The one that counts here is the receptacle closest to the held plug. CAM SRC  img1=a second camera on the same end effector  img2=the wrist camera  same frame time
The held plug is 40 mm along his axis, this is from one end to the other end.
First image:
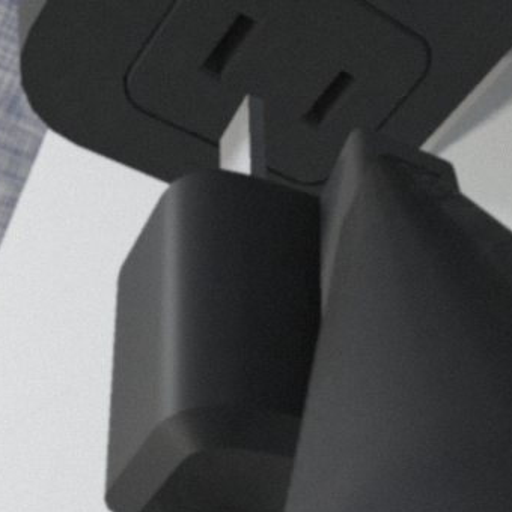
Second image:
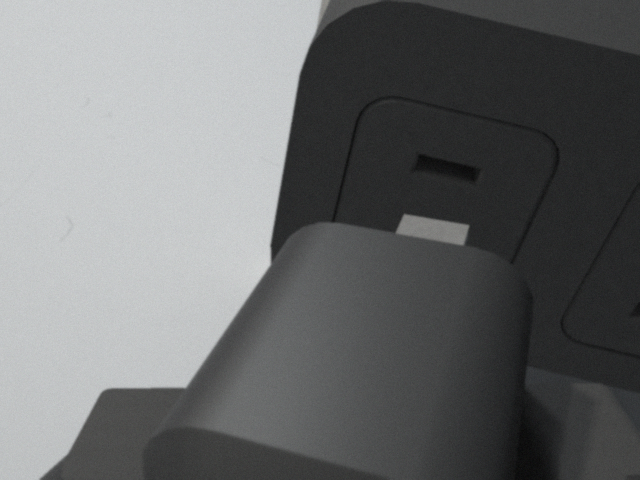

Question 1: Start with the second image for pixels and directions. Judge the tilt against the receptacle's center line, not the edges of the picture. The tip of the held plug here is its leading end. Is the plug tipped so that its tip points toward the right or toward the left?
Its tip points toward the right.
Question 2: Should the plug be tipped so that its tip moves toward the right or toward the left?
Its tip should move toward the left.
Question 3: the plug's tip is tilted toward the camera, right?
no
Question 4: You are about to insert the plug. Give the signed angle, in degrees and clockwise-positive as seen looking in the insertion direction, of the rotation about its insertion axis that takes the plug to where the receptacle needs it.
+11°
